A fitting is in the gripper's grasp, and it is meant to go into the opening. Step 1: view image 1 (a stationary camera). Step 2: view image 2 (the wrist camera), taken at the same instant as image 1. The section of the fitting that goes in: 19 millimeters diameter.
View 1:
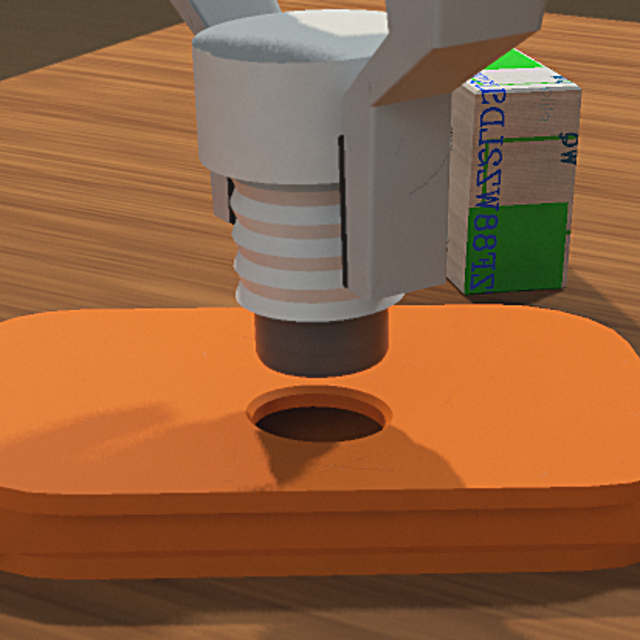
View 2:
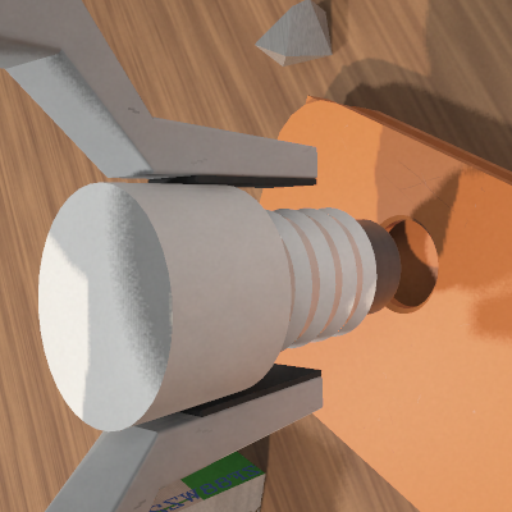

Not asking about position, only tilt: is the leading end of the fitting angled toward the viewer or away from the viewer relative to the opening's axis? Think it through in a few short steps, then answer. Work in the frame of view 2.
If it were straight, the fitting would be seen about 49° from end-on
It's seen about 46° from end-on
Its back end leans 49 - 46 = 3° toward the viewer, so its leading end points away from the viewer
Answer: Away
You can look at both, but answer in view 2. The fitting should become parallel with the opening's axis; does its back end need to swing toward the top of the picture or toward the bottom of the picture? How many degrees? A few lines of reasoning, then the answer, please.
Leading end at (366, 266)
30 mm back along its center line: (220, 287)
If it were straight, that would be at (213, 284)
The difference has a component of 4.1 px toward the bottom of the picture
At about 6.5 px/mm, that's 4.1 / 6.5 = 0.6 mm
Its back end leans asin(0.6 / 30) = 1° that way, so its leading end points toward the top of the picture
Answer: 1 degree up
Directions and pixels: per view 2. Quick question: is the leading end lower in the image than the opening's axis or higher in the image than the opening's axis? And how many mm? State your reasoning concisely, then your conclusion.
Leading end at (366, 266), opening at (401, 264)
Gap along the axis ≈ 9.4 mm
Pushed straight in, it lands at (401, 261)
Its miss has a component of 2.3 px toward the top of the picture
Scale that way ≈ 4.65 px/mm
Offset = 2.3 / 4.65 = 0.5 mm
Answer: 0.5 mm higher
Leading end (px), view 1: (322, 353)
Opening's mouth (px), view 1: (319, 412)
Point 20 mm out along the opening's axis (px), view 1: (322, 282)
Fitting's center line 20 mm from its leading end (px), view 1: (317, 219)
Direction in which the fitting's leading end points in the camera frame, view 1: [0.06, 0.92, 0.38]
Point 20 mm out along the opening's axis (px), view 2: (321, 274)
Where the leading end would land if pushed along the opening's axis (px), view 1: (320, 413)
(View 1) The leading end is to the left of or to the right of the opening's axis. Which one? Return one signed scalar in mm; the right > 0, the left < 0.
0.2
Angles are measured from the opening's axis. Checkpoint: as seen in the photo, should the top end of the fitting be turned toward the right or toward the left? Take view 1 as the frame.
right
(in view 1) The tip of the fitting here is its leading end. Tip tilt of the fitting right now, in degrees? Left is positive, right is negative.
-3°
